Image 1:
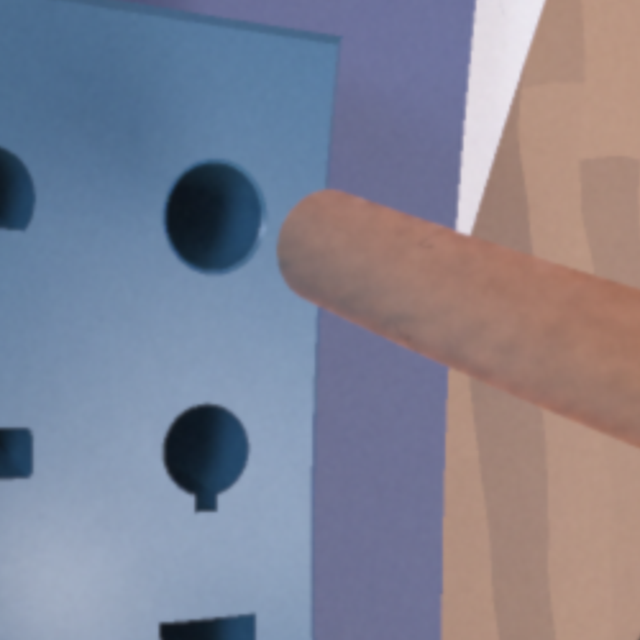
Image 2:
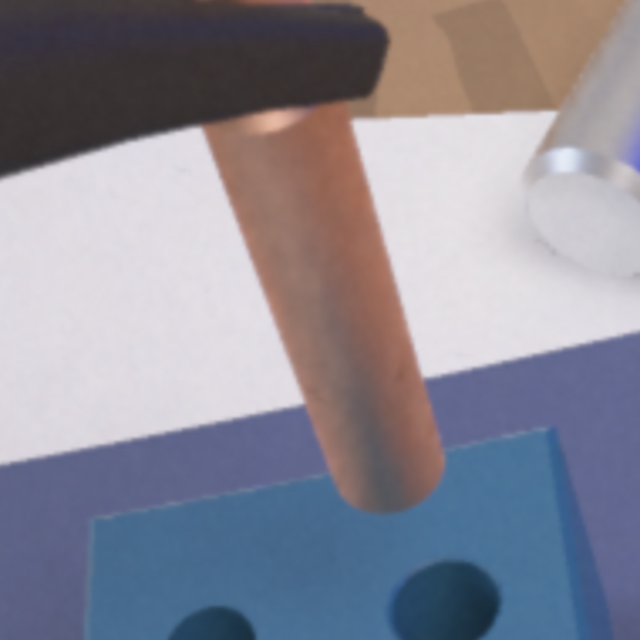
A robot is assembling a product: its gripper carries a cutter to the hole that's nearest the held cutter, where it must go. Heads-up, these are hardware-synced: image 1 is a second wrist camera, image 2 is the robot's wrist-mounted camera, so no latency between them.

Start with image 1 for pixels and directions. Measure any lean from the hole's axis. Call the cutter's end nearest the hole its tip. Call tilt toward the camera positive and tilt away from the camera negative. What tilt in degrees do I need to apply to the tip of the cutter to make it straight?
-5°
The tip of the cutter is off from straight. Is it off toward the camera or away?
toward
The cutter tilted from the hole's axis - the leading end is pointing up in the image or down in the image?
Up
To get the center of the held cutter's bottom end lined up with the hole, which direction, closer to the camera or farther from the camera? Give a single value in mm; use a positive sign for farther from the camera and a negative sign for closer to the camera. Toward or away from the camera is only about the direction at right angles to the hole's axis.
-0.2
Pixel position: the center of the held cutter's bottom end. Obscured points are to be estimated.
(320, 243)
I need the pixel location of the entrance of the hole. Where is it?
(215, 217)
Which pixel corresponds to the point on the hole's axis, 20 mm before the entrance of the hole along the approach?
(314, 244)
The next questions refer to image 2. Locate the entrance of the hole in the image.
(444, 604)
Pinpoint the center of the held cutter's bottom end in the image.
(390, 471)
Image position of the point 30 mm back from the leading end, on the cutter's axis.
(313, 236)
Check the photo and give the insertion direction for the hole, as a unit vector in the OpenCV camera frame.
[0.27, 0.71, 0.65]
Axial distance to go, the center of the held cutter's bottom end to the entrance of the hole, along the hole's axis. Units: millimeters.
20.4 mm
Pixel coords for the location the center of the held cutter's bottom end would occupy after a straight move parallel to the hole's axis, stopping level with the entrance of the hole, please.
(446, 602)
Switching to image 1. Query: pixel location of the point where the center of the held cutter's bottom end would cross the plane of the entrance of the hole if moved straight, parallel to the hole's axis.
(218, 215)
